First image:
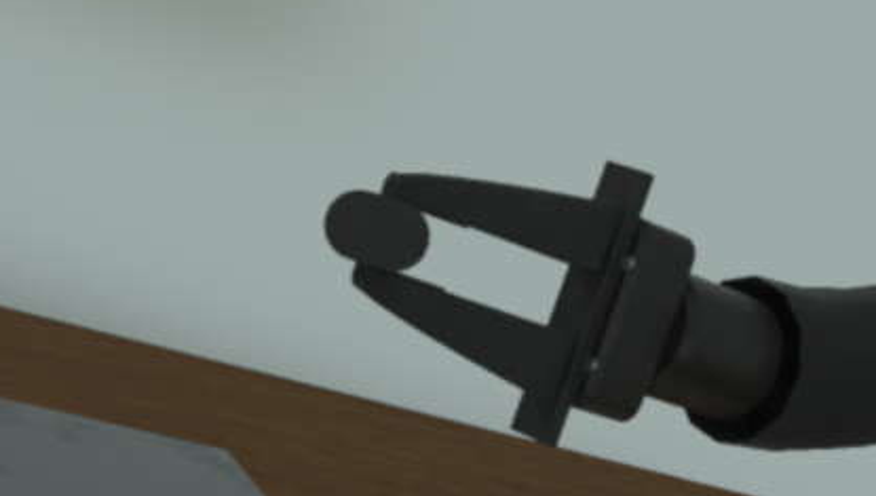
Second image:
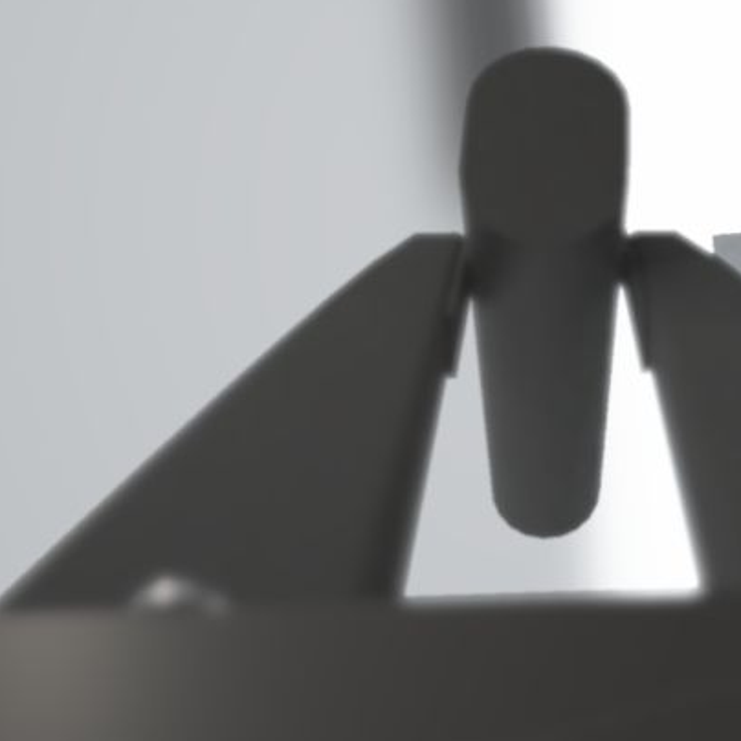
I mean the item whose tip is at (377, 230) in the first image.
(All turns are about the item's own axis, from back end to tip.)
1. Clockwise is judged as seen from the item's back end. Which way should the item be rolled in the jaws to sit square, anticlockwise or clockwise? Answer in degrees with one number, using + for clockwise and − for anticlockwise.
-3
